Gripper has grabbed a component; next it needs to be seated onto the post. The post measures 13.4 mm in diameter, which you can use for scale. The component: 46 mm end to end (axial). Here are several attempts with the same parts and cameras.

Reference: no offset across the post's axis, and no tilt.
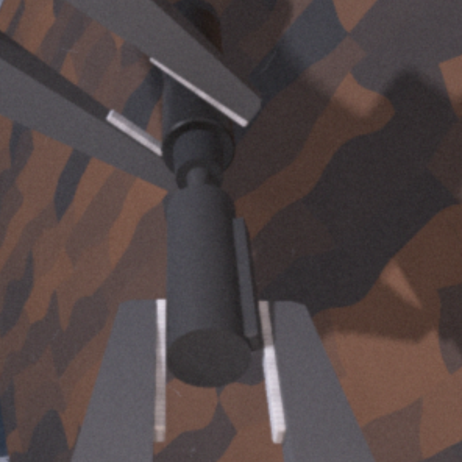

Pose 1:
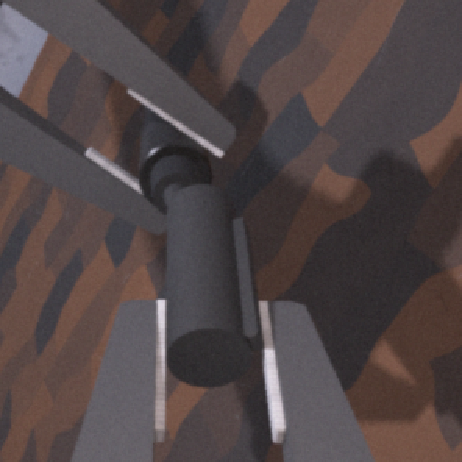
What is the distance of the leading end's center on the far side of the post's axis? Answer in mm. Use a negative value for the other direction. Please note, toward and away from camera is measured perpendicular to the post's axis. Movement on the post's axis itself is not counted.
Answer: 0.0
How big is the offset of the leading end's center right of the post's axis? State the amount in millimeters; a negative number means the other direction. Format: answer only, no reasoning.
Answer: 5.6
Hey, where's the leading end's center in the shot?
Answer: [201, 211]
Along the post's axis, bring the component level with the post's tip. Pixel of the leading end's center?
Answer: [200, 206]
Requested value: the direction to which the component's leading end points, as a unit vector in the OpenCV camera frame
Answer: [0.00, -0.59, 0.81]
